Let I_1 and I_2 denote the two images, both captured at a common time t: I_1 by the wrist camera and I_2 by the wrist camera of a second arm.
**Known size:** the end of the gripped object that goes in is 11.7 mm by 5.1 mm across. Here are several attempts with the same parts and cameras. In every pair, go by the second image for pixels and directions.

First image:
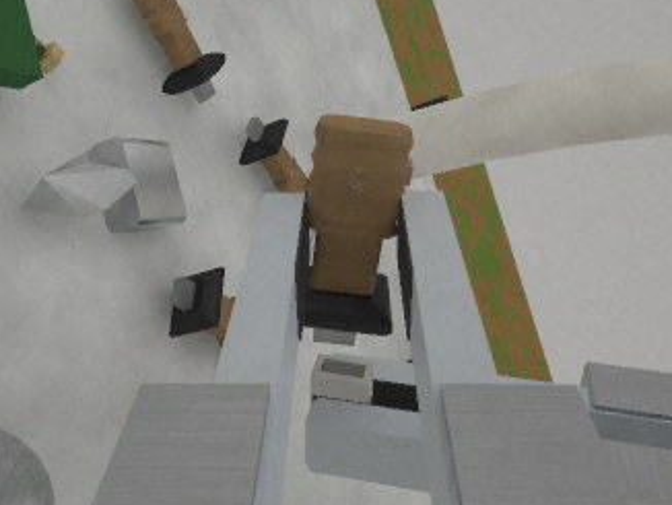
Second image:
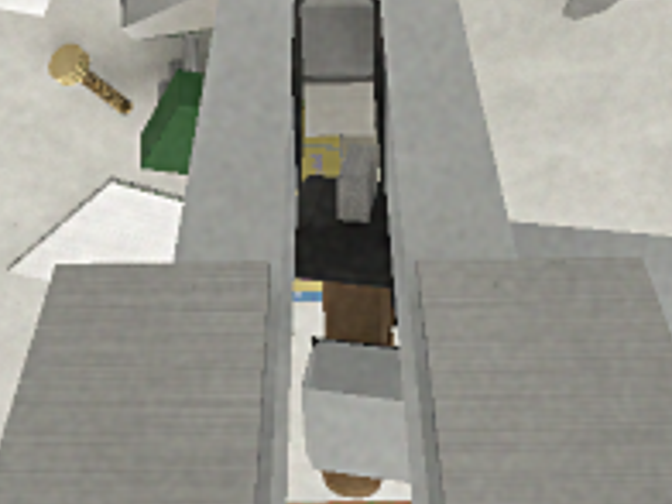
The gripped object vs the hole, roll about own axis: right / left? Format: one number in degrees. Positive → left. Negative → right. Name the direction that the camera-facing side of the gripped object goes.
11
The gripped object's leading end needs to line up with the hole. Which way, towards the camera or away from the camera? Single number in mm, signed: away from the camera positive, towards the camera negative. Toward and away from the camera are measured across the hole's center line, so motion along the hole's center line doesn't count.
-3
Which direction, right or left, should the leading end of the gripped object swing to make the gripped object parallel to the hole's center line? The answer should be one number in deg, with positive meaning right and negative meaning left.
-1
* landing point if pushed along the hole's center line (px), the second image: (357, 98)
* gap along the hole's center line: 12 mm

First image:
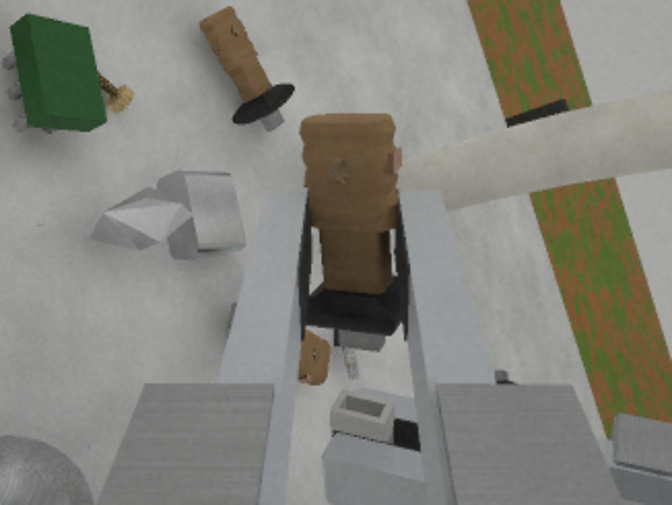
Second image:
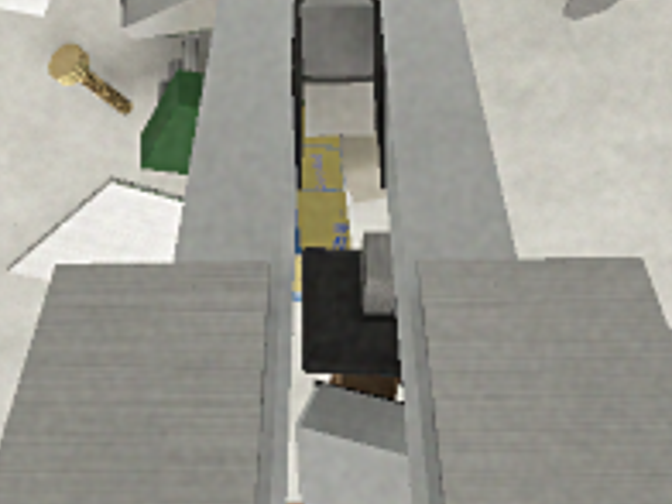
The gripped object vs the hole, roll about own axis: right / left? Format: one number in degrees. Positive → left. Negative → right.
-1
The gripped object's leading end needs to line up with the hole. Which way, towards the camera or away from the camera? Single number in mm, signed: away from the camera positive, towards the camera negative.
2
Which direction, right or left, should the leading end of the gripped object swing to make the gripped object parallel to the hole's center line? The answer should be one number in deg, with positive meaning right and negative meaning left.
-5
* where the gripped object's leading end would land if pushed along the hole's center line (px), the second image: (379, 114)
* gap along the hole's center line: 28 mm

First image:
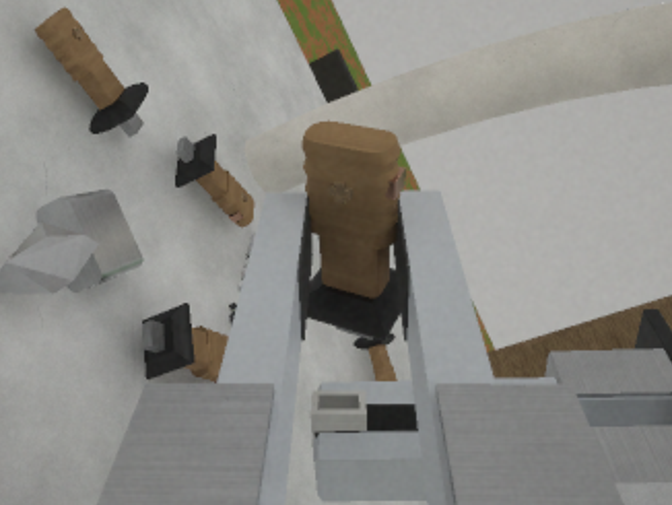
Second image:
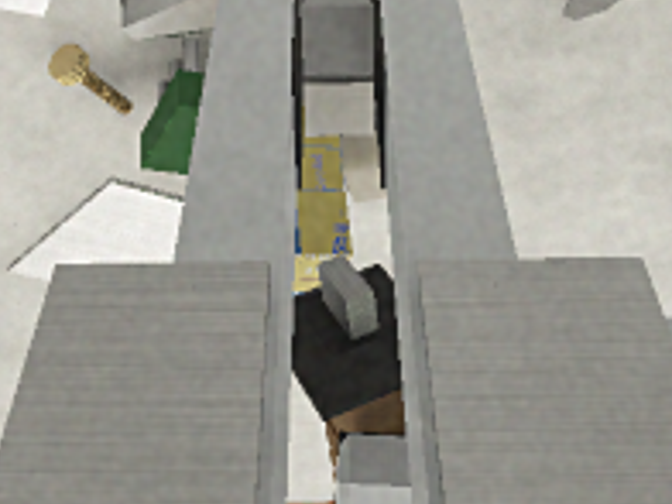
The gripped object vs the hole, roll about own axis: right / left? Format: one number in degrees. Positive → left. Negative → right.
-24
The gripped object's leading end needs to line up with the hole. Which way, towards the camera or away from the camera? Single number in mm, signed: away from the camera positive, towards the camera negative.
6
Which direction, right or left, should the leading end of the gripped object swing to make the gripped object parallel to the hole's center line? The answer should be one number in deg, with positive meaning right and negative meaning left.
6
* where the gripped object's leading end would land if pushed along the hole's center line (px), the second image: (340, 127)
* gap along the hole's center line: 29 mm

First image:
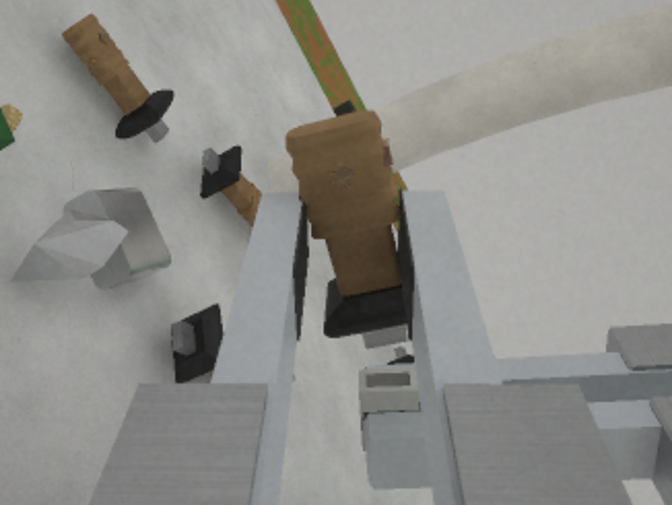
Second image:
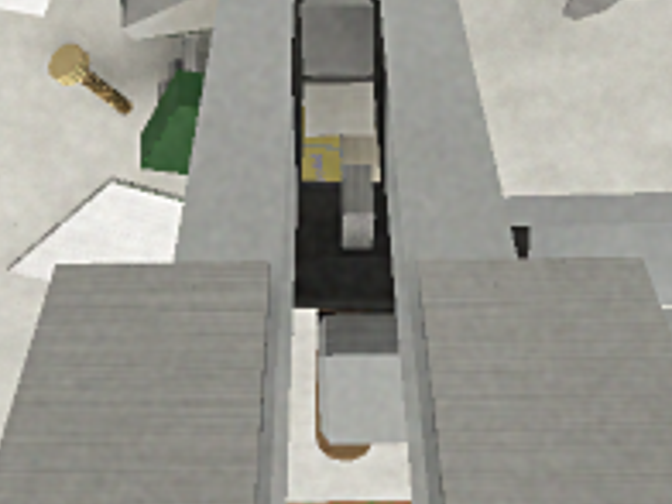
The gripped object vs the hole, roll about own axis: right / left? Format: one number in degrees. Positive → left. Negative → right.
0
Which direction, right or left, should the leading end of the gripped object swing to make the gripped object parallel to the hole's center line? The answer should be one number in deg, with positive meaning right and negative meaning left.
-3
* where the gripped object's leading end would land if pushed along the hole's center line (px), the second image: (357, 106)
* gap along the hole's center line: 16 mm

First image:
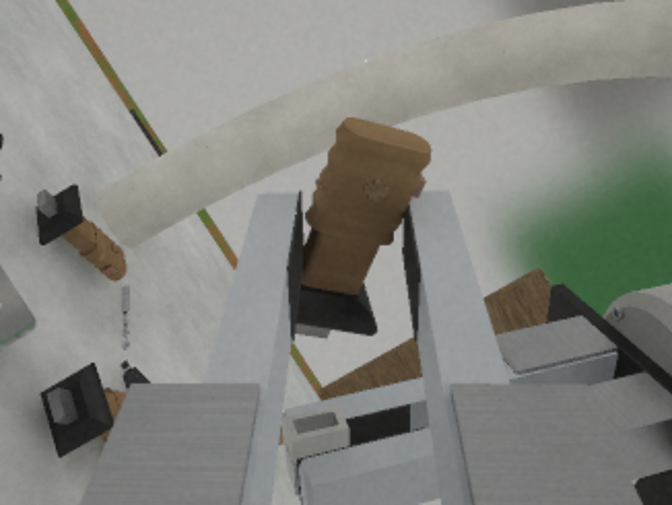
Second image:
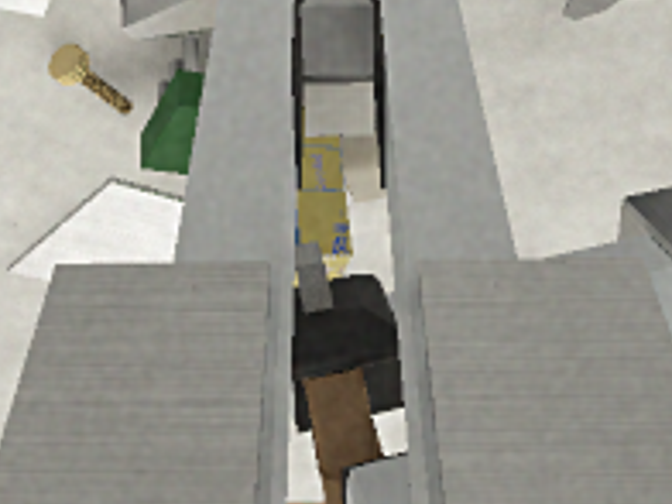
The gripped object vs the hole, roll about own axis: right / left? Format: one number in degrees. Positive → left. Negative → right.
-7
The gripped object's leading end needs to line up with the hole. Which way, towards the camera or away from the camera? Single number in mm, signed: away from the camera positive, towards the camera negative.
0
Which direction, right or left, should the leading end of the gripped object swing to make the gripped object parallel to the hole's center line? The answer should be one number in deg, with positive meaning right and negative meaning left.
9
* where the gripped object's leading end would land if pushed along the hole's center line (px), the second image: (300, 108)
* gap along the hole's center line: 29 mm
